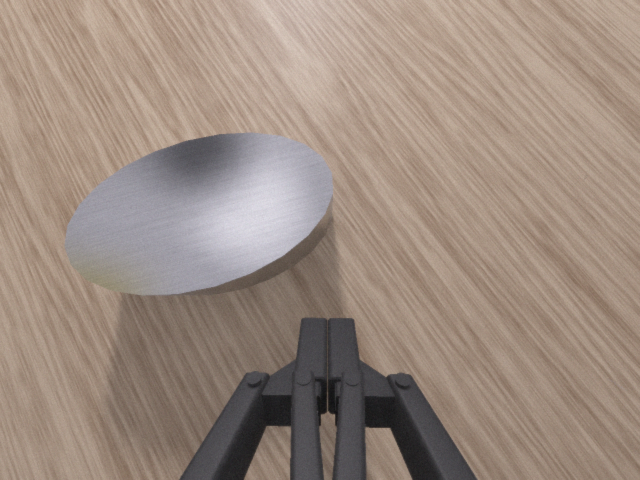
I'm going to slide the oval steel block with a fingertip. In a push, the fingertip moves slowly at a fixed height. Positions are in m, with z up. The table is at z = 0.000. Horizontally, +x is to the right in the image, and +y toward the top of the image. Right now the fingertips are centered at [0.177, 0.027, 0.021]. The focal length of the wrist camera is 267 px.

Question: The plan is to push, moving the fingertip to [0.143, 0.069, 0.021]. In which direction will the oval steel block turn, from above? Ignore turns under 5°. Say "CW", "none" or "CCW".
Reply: CCW

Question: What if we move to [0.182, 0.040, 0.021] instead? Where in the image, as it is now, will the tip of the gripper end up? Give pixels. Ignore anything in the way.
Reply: [339, 301]

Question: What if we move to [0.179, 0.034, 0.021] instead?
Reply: [334, 316]

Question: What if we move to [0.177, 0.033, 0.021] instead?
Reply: [329, 319]

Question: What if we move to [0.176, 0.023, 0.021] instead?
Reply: [325, 343]

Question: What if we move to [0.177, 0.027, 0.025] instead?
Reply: [327, 334]
